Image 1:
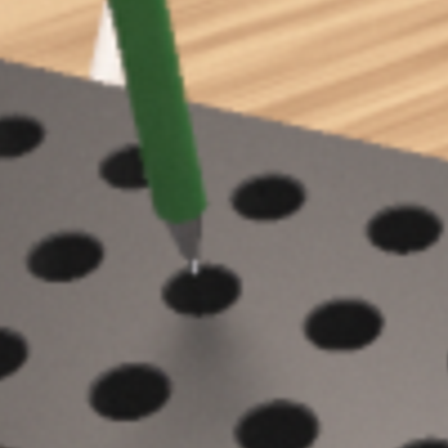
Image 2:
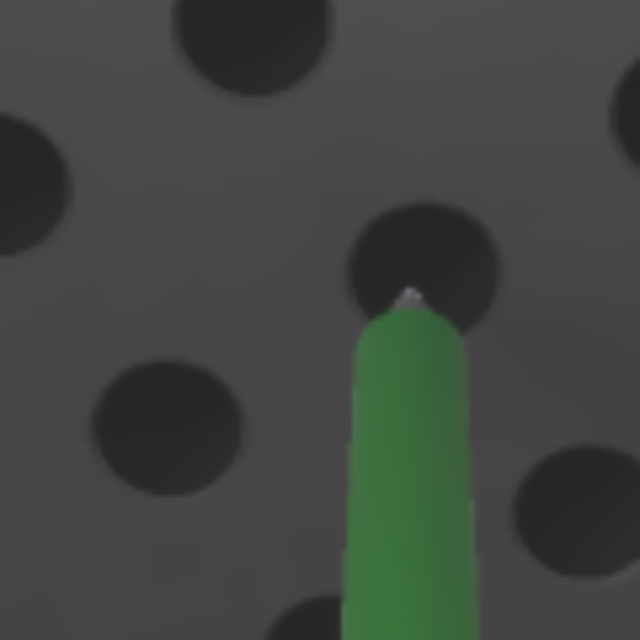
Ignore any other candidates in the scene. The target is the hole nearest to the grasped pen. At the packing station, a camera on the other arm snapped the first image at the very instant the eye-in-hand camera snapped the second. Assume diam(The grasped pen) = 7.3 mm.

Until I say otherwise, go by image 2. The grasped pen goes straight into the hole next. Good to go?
Yes. It's lined up and straight, so guide it straight in.

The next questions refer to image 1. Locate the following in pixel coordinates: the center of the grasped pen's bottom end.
(194, 272)

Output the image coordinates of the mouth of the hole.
(202, 289)

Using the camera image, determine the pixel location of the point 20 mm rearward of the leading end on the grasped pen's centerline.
(170, 158)

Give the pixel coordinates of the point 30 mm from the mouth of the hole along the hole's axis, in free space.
(168, 115)

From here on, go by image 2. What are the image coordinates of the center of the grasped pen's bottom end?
(410, 293)

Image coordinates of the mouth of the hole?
(425, 278)

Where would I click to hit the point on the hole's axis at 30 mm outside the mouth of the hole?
(428, 451)

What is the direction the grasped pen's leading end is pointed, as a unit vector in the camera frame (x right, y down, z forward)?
[0.00, -0.29, 0.96]

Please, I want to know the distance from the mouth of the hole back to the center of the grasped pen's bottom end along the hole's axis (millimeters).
2.6 mm

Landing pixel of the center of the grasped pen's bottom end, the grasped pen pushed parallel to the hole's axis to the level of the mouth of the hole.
(410, 280)

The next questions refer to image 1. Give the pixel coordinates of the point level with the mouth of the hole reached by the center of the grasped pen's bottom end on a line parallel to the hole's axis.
(197, 286)

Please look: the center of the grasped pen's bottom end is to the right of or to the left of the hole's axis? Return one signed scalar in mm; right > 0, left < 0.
-0.6

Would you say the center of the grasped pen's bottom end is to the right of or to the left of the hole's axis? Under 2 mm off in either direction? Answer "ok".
ok
